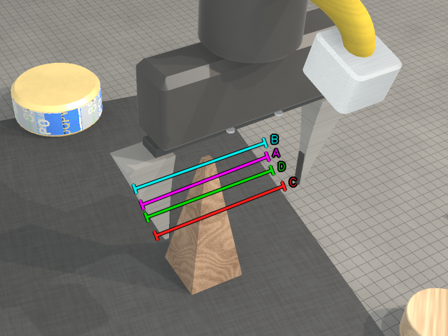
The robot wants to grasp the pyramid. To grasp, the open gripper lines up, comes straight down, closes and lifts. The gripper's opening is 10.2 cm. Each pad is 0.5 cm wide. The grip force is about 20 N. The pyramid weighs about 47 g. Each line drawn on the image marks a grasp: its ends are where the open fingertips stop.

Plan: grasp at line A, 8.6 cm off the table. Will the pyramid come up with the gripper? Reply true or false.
true
